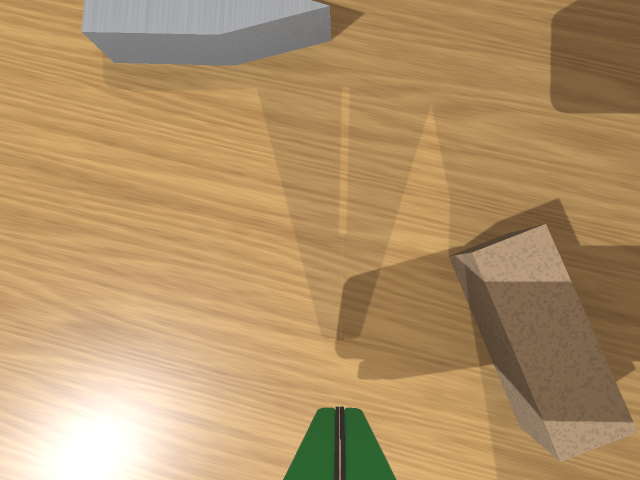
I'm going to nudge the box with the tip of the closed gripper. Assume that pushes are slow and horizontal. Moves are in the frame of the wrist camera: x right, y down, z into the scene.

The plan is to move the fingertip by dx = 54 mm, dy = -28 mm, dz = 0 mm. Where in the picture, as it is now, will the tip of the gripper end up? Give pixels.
(524, 316)

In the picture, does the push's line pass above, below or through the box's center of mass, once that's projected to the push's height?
Above it

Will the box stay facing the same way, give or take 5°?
No.
